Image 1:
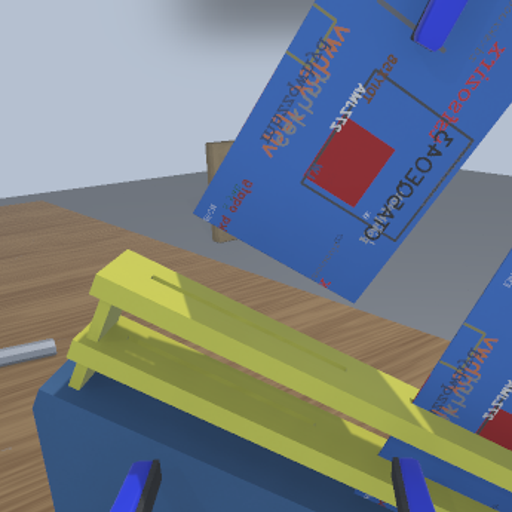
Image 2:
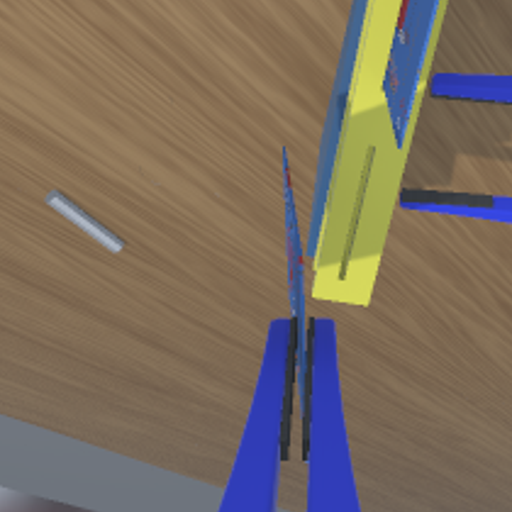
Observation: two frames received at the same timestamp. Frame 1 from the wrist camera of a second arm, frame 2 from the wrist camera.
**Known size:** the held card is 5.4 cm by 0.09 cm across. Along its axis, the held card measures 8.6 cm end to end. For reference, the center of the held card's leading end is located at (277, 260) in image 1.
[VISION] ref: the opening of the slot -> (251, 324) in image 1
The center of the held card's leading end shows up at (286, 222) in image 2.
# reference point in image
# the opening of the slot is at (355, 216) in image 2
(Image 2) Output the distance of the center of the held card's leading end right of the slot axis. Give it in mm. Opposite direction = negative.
-24
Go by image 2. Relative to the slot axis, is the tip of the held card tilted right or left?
Left
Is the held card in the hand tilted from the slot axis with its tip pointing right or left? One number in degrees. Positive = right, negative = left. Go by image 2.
-6.2
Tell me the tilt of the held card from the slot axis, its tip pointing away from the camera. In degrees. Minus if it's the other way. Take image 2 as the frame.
+6.8
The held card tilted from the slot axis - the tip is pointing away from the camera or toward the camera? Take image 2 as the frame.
Away
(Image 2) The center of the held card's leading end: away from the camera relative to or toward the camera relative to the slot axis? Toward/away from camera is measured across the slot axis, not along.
Toward
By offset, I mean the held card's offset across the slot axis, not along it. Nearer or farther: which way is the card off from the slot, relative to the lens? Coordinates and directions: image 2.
Nearer
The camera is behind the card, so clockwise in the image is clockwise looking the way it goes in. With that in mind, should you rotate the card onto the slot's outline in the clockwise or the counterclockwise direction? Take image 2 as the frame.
Rotate it in the clockwise direction.
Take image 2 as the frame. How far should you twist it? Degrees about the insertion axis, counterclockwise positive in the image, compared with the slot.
-11.2
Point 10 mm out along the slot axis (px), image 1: (267, 292)
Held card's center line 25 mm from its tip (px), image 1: (325, 189)
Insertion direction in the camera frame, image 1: [-0.44, 0.80, 0.40]
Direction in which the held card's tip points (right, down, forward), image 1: [-0.55, 0.70, 0.46]
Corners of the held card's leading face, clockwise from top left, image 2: (282, 149), (285, 149), (291, 288), (288, 288)
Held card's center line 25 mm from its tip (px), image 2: (290, 252)
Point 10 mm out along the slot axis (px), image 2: (356, 230)
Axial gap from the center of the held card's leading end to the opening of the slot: 11 mm
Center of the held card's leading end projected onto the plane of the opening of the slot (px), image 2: (288, 207)
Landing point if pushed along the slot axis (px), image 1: (262, 292)
